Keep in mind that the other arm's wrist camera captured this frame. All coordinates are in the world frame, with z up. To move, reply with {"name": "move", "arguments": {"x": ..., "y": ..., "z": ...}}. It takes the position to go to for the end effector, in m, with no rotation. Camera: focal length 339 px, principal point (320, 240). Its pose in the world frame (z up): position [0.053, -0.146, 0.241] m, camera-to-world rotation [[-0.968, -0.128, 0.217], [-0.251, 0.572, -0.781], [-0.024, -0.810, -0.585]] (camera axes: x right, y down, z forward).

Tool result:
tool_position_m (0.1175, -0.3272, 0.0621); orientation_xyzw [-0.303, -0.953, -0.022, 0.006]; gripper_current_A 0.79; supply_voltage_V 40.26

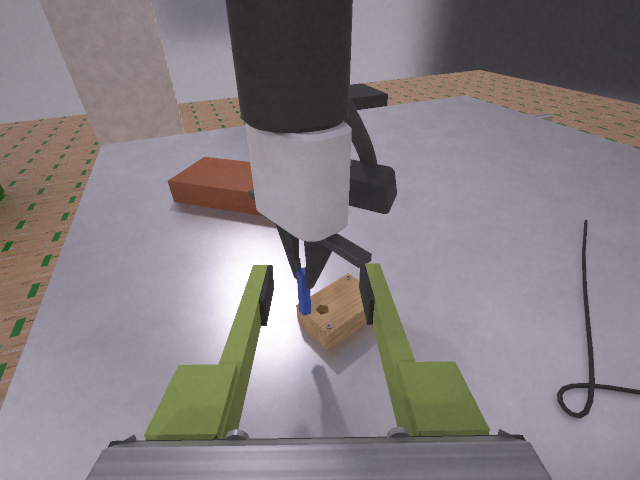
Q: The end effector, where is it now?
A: (0.1175, -0.3272, 0.0621)
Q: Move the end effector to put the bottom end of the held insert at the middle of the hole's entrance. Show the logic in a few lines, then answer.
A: Now at (0.1175, -0.3272, 0.0621)
Move by (-0.0106, -0.0142, -0.0104)
x: 0.1175 - 0.0106 = 0.1069
y: -0.3272 - 0.0142 = -0.3414
z: 0.0621 - 0.0104 = 0.0517
Final answer: {"name": "move", "arguments": {"x": 0.1069, "y": -0.3414, "z": 0.0517}}
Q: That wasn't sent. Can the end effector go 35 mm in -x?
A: {"name": "move", "arguments": {"x": 0.0825, "y": -0.3272, "z": 0.0621}}
